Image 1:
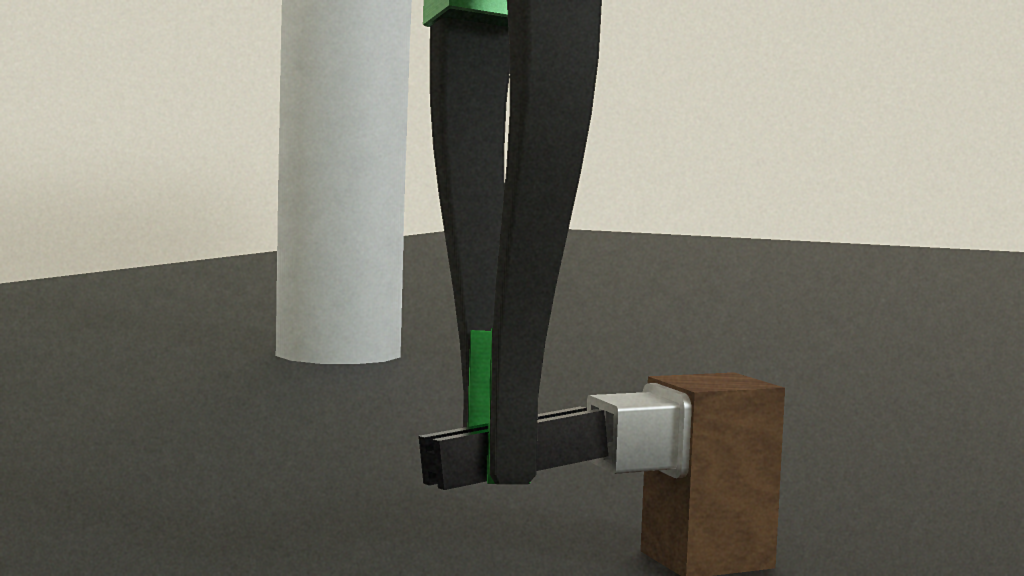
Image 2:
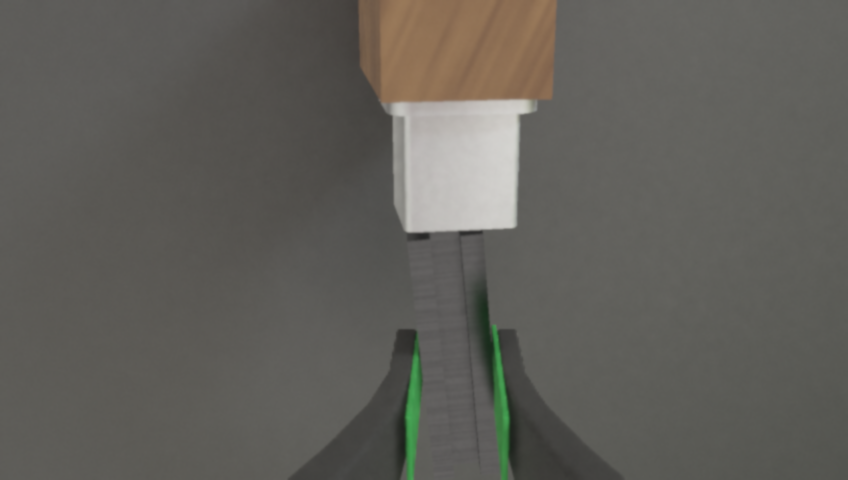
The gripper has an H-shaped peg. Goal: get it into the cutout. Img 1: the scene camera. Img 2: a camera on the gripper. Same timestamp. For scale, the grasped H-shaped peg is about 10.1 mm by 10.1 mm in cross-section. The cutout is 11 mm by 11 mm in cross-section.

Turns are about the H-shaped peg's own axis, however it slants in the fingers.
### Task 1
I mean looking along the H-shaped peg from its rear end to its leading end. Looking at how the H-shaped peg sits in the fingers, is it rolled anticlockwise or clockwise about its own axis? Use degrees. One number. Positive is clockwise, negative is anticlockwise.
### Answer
4
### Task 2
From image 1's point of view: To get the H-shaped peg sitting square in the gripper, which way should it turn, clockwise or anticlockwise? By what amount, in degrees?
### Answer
Anticlockwise, 4 degrees
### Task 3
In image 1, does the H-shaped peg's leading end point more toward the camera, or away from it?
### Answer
Away
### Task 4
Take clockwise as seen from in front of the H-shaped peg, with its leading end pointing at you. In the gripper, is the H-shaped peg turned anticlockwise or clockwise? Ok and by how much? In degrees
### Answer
Anticlockwise, 4 degrees
